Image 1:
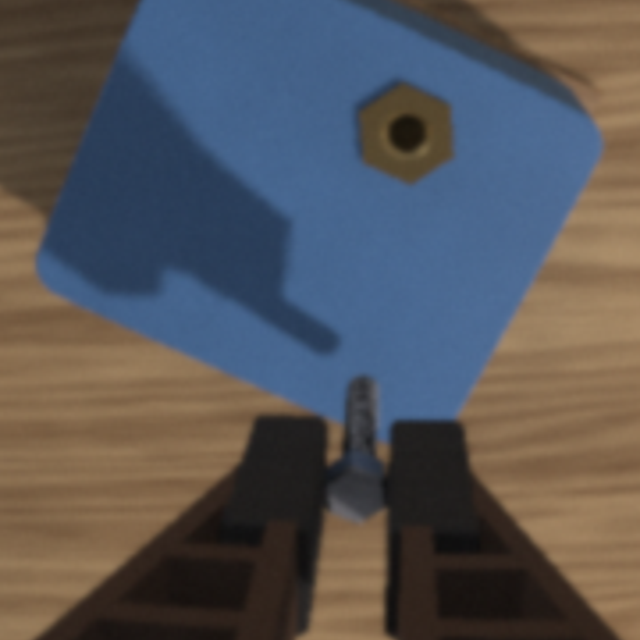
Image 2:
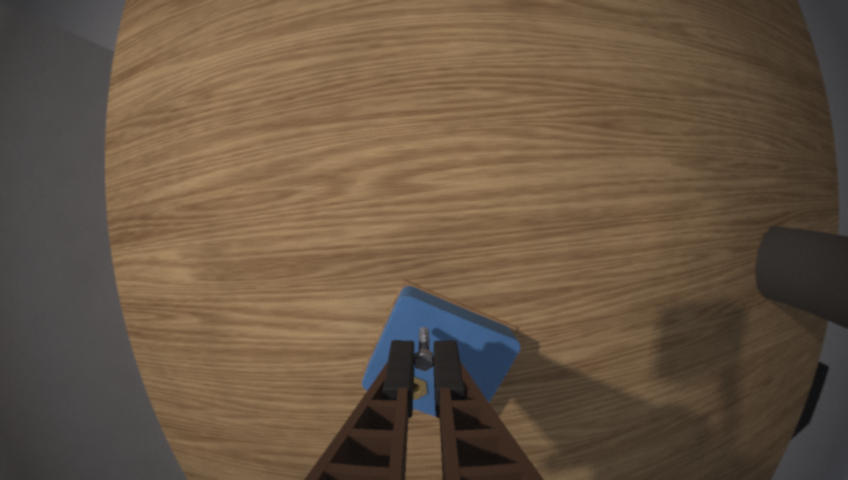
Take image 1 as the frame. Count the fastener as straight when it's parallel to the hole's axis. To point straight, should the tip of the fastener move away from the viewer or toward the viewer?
toward
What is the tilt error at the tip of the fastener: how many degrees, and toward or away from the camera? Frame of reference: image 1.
2° away from the camera
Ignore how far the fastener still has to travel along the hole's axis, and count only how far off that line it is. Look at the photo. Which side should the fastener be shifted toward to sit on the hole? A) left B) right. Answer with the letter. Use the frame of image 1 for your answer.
B
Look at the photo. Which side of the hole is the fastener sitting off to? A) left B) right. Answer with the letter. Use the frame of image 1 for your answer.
A
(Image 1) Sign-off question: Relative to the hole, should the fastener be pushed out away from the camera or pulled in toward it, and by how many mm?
In toward the camera, 38.3 mm
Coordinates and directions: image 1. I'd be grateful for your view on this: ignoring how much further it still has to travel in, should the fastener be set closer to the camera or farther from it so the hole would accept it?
closer
